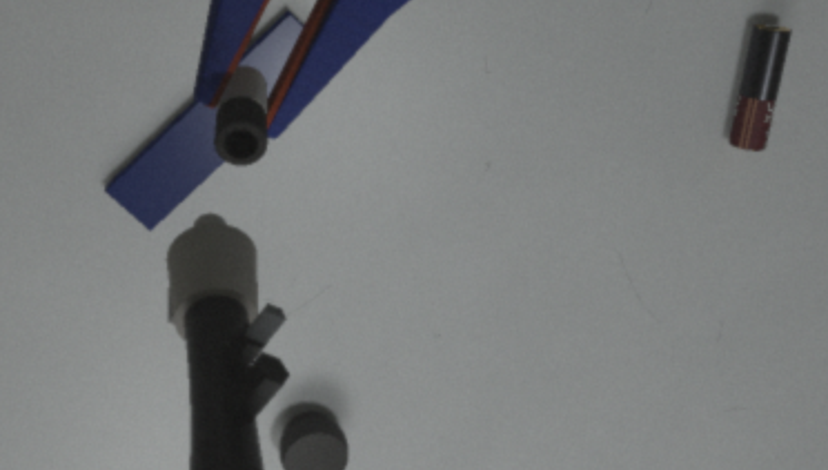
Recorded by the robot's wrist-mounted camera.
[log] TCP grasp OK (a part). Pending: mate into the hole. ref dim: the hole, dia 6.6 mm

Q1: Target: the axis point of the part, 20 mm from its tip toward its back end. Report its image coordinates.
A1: (215, 307)
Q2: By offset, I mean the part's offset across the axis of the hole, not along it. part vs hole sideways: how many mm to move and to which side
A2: 5 mm, right
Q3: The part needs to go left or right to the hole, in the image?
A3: Right
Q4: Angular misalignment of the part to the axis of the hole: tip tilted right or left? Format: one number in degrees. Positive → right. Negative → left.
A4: -5
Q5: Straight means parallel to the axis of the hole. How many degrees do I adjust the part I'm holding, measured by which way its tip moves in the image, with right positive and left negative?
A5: 5°
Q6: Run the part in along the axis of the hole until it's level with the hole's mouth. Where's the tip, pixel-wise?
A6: (216, 144)
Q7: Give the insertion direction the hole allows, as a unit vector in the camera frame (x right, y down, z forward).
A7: [-0.02, -0.53, 0.85]
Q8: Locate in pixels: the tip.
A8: (209, 226)
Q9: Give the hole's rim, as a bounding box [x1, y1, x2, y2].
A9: [223, 129, 257, 158]
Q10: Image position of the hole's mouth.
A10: (240, 144)
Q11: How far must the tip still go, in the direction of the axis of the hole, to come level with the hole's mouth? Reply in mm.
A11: 26 mm
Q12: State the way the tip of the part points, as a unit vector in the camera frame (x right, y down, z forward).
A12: [-0.10, -0.55, 0.83]
